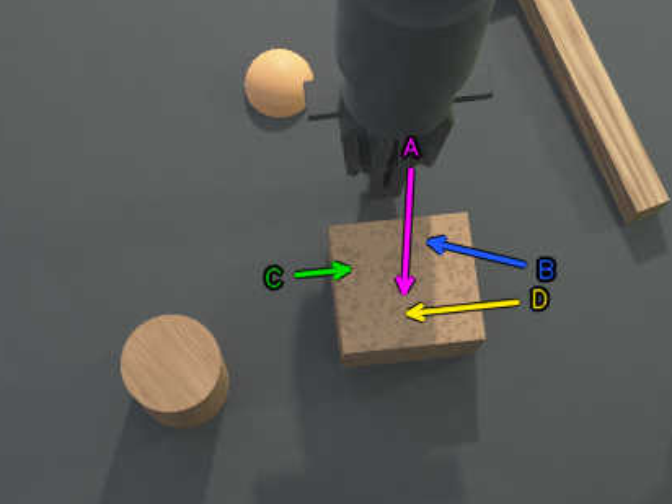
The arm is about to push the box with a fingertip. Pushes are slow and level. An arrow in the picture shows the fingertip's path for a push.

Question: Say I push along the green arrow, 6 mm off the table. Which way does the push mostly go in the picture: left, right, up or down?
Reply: right

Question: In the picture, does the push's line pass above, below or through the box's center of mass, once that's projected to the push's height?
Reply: Above it

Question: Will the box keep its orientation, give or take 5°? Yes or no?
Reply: No
